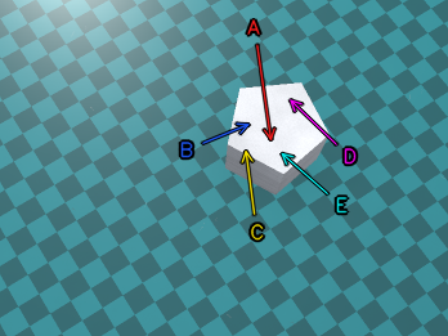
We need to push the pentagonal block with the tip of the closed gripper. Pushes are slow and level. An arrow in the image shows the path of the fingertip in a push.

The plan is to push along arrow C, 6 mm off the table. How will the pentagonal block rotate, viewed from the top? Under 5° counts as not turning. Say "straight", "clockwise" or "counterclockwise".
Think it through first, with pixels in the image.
The push goes from [254, 214] to [246, 151].
In the image, it goes mostly up.
The center of mass is at [272, 137]. Projected to the push's height, it's at [270, 145].
The push's line passes left of the center of mass.
Pushing up, left of the center of mass, turns it clockwise.
Answer: clockwise
